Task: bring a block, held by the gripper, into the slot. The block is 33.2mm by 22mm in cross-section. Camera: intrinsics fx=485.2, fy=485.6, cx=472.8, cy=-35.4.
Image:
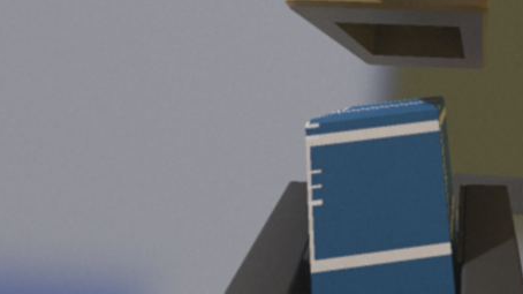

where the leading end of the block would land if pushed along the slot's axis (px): (392, 42)
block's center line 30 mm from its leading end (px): (398, 270)
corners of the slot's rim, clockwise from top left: (332, 22), (459, 26), (465, 58), (372, 55)
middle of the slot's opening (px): (409, 43)
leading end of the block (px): (386, 105)

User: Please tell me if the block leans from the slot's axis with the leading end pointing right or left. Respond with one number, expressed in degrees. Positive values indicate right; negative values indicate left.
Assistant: -10

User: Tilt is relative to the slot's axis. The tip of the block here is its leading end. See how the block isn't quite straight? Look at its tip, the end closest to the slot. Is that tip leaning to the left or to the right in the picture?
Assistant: Left
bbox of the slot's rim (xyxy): [332, 22, 465, 58]
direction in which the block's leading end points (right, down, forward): [-0.11, -0.97, 0.21]

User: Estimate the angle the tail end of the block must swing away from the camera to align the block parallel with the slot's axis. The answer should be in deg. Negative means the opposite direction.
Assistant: -7

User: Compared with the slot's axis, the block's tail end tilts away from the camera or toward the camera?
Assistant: away

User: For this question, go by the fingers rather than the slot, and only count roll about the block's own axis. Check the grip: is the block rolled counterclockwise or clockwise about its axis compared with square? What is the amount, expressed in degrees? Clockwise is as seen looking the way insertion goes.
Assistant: clockwise, 1°
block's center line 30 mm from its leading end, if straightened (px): (369, 279)
